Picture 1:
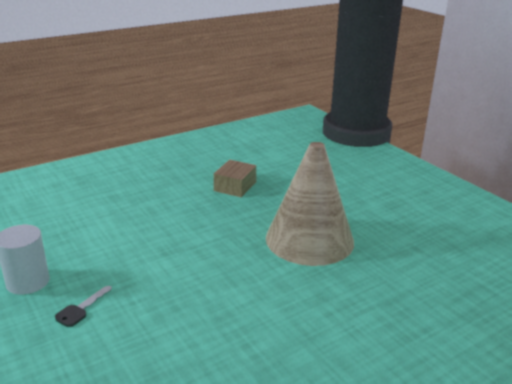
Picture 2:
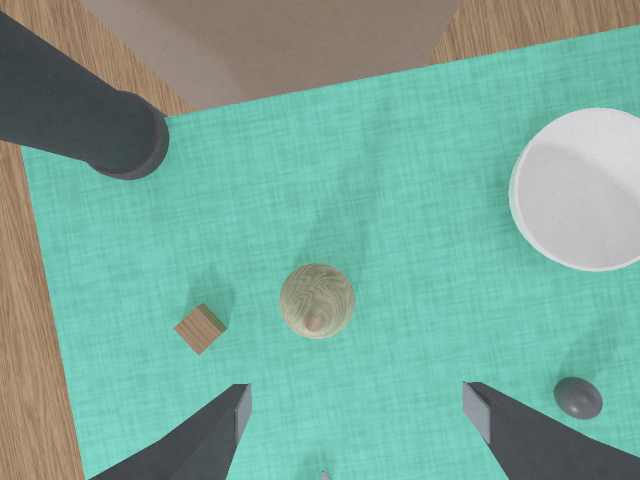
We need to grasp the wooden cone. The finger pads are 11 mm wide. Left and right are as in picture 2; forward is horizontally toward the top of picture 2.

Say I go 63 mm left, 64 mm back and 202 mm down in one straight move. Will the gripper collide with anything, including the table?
No.
